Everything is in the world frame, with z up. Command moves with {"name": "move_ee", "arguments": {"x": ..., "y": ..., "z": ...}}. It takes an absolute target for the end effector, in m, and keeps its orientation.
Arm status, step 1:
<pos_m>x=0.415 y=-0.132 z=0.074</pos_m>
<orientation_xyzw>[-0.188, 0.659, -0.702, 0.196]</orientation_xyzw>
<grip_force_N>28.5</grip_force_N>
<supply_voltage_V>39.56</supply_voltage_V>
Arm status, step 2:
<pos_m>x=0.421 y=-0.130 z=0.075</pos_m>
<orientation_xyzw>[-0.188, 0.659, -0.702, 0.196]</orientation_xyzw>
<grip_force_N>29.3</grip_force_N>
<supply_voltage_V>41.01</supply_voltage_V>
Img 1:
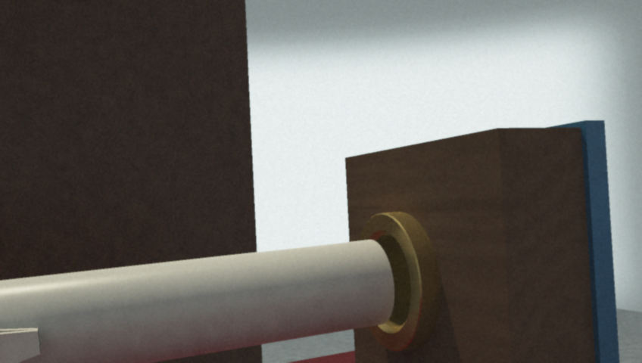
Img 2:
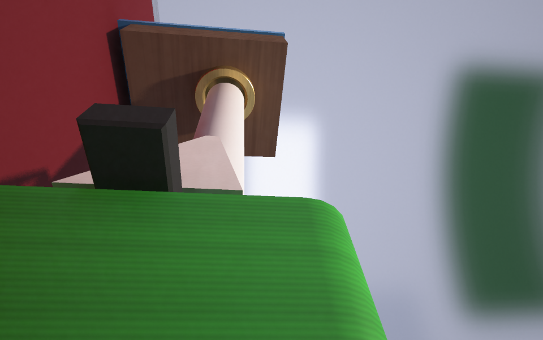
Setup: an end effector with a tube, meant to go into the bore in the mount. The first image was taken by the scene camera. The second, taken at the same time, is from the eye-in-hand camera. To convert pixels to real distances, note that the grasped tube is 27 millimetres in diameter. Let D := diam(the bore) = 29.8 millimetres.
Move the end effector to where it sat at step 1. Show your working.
Now at x=0.421 y=-0.130 z=0.075
Move by x=-0.006 y=-0.002 z=-0.001
x: 0.421 - 0.006 = 0.415
y: -0.130 - 0.002 = -0.132
z: 0.075 - 0.001 = 0.074
=> {"name": "move_ee", "arguments": {"x": 0.415, "y": -0.132, "z": 0.074}}

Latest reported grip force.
29.3 N
